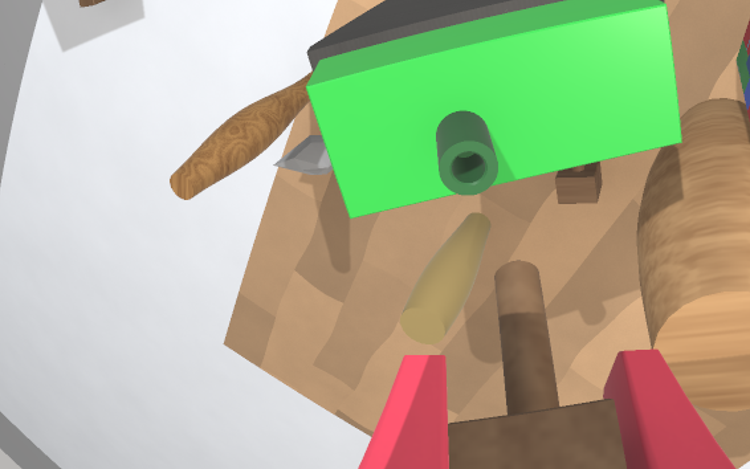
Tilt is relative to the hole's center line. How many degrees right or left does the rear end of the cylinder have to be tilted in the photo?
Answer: 4° right.
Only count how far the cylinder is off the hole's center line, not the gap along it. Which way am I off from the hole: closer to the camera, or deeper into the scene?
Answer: Closer to the camera.
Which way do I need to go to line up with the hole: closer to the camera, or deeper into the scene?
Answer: Deeper into the scene.
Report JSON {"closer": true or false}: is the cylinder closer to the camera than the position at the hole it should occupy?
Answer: {"closer": true}
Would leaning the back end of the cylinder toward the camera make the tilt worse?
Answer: No
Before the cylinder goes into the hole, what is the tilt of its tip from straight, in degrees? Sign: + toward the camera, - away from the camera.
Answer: +15°
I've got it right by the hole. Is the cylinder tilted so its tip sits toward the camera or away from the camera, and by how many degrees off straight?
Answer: Tip toward the camera, 15°
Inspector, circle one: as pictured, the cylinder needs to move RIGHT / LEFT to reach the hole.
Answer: Left
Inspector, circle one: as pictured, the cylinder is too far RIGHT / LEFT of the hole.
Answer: Right
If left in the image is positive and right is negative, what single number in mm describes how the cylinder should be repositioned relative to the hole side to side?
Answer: +4.0 mm
